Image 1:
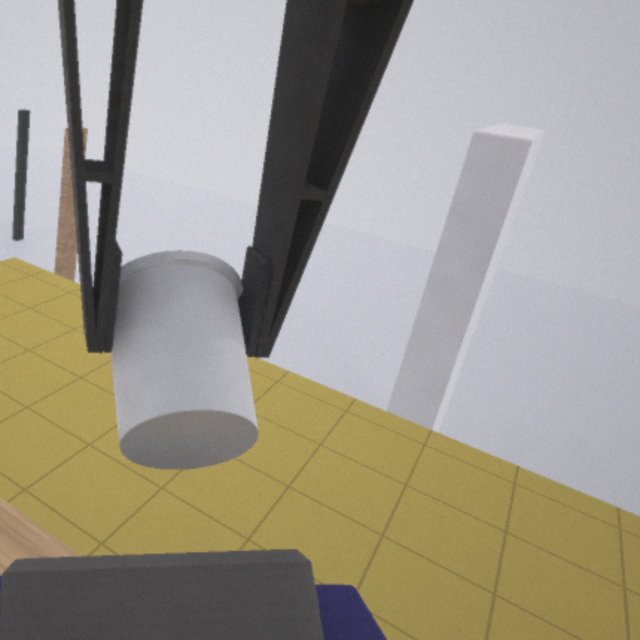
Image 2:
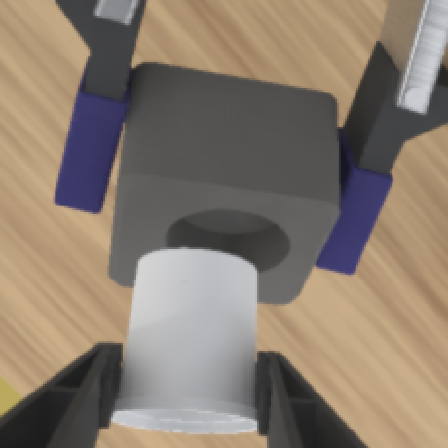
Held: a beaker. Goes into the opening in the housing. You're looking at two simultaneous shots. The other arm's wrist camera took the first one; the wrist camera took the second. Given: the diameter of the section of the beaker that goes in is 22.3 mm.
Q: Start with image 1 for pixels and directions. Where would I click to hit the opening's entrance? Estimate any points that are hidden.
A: (138, 560)
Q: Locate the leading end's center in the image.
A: (188, 442)
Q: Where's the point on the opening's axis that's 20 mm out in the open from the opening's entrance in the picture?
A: (133, 440)
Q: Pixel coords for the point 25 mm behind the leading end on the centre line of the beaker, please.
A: (172, 315)
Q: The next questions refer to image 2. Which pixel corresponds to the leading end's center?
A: (198, 269)
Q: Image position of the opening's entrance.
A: (227, 245)
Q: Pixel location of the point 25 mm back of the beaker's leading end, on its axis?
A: (187, 400)
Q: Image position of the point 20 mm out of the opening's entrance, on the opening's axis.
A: (223, 328)
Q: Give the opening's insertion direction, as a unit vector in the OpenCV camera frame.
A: [0.00, -0.87, 0.50]
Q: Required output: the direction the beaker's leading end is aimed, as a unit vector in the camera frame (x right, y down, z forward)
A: [0.04, -0.95, 0.31]
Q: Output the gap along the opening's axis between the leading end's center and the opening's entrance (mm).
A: 15.9 mm
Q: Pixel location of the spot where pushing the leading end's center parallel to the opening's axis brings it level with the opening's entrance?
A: (203, 199)
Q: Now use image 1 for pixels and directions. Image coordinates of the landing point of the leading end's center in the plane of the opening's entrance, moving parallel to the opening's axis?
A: (197, 552)
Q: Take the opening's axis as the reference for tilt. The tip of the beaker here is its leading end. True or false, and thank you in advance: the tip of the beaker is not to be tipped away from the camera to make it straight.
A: False
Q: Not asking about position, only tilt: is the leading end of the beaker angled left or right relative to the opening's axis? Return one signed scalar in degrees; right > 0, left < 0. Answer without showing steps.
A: +2.0
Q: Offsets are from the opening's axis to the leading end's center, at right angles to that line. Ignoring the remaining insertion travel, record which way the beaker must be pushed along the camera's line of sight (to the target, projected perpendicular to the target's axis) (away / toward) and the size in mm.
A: Away, 14.6 mm
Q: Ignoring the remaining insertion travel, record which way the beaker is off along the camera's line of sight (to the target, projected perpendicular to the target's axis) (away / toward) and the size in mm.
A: Toward, 14.6 mm
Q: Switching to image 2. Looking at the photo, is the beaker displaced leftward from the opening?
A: Yes
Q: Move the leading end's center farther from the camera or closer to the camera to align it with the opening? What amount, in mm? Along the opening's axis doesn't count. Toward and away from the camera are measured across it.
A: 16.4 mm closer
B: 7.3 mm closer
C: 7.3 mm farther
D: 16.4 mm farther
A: D
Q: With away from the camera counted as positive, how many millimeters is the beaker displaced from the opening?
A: -16.4 mm
